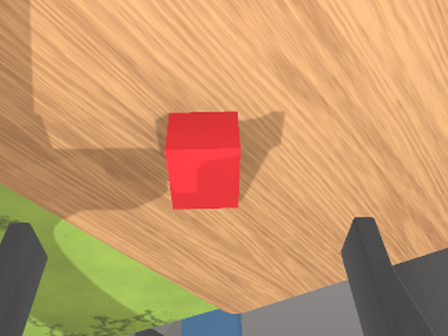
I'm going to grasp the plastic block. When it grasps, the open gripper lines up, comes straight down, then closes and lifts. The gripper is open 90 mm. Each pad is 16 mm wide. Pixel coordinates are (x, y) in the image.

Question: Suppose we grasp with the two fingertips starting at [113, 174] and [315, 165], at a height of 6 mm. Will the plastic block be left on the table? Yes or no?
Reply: No
